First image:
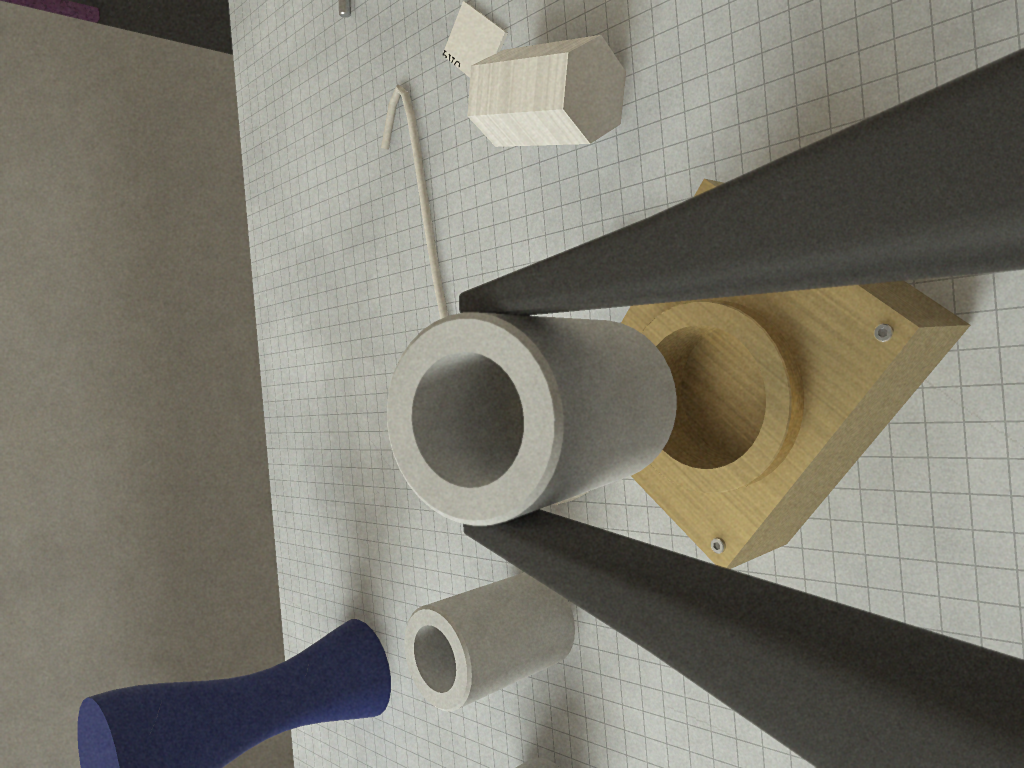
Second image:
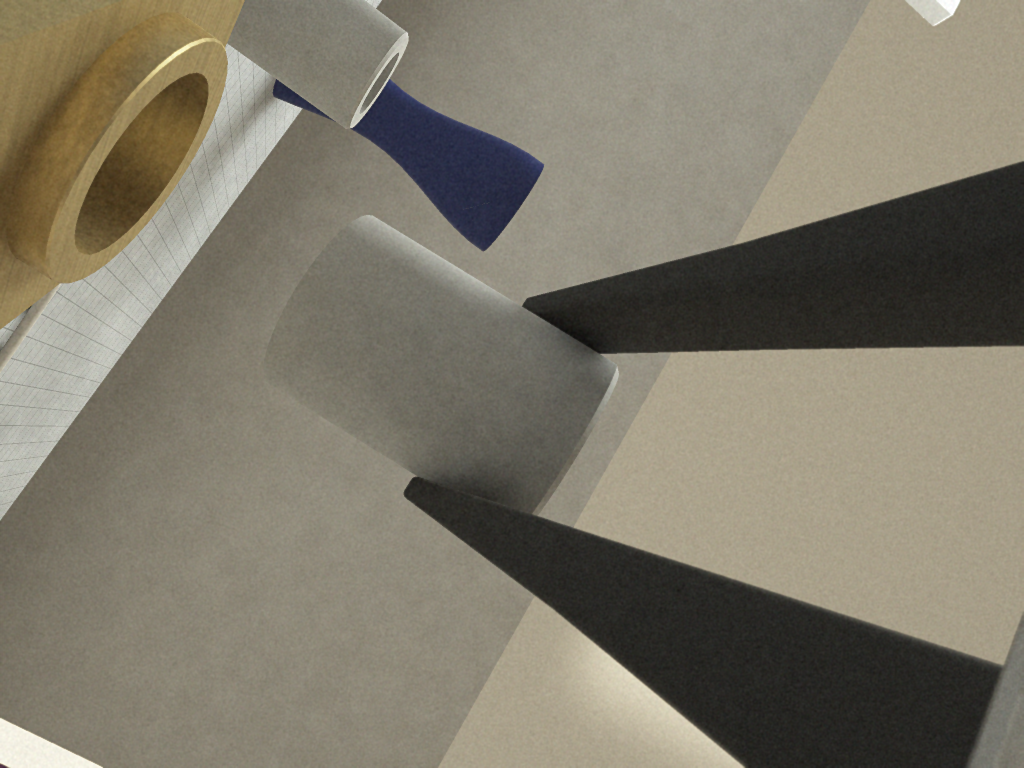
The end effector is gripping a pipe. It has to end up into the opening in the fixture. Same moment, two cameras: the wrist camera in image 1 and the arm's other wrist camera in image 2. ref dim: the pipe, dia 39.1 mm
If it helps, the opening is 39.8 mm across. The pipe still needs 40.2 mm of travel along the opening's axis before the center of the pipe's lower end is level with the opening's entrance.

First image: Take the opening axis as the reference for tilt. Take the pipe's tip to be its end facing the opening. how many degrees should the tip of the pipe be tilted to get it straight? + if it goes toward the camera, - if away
+14.1°
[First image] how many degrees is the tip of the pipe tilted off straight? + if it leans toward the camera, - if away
-14.1°
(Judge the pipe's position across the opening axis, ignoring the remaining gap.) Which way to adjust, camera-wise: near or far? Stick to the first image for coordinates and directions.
Near.
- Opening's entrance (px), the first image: [698, 397]
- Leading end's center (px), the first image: [599, 400]
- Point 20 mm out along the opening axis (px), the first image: [656, 403]
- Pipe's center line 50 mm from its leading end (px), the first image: [486, 416]
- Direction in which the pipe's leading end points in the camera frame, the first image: [0.53, -0.04, 0.85]
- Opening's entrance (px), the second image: [145, 165]
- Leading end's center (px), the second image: [323, 301]
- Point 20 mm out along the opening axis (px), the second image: [240, 229]
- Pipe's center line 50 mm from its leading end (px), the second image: [538, 433]
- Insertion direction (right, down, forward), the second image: [-0.81, -0.55, -0.21]
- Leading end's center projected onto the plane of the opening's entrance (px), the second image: [139, 179]
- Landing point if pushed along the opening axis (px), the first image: [691, 388]
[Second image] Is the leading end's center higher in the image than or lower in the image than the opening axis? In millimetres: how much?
Lower, 2.8 mm
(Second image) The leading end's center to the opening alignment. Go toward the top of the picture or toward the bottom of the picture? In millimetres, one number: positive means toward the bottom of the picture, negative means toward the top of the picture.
-2.8
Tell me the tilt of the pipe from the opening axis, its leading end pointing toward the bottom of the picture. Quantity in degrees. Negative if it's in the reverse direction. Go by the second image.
2.0
